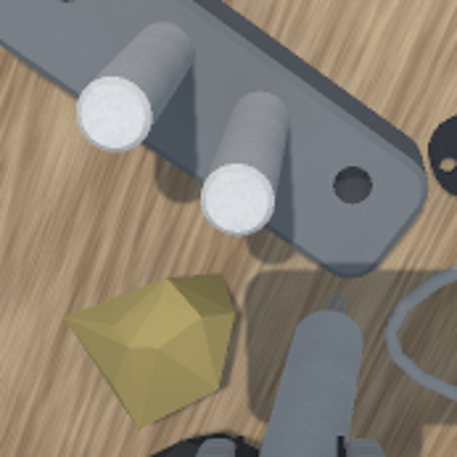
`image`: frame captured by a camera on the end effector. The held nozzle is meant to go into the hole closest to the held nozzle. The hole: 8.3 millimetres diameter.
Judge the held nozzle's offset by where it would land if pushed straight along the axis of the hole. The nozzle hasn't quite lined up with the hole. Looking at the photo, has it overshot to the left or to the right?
It has overshot to the left.
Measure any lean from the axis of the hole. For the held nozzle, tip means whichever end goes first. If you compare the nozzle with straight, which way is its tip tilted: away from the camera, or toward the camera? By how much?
Toward the camera, 3 degrees
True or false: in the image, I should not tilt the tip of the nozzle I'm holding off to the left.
False
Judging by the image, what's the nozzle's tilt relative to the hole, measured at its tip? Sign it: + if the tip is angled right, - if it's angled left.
5°
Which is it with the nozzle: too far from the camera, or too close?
Too far from the camera, 11.2 mm.
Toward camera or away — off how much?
11.2 mm away from the camera.
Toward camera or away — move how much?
11.2 mm toward the camera.
